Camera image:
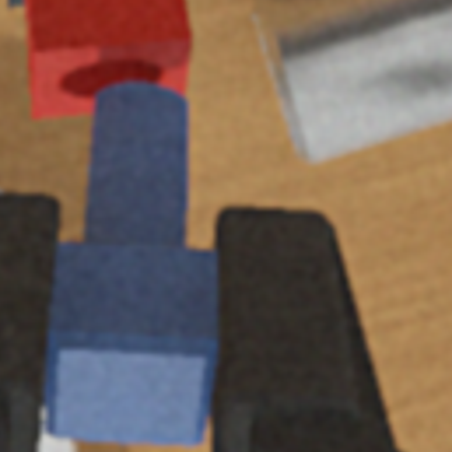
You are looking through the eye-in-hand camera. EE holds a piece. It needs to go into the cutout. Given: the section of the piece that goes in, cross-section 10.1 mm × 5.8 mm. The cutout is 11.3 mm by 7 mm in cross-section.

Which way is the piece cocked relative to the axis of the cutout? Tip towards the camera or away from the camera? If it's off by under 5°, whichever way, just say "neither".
away

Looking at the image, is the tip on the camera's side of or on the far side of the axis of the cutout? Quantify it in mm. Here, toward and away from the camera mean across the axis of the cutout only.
0.4 mm to the camera's side

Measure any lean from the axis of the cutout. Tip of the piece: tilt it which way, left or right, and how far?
8° to the left

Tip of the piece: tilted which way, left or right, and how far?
8° to the right

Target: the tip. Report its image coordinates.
(141, 102)

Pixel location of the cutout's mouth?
(111, 79)

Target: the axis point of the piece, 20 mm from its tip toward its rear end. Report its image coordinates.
(134, 269)

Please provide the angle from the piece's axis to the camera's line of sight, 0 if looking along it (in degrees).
47

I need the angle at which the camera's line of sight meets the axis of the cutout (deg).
58

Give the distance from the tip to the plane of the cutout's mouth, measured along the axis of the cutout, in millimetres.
3.5

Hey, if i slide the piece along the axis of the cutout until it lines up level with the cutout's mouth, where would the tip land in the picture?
(137, 73)

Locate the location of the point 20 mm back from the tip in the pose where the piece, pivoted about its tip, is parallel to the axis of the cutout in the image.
(167, 292)

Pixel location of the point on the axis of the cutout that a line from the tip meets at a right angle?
(115, 109)
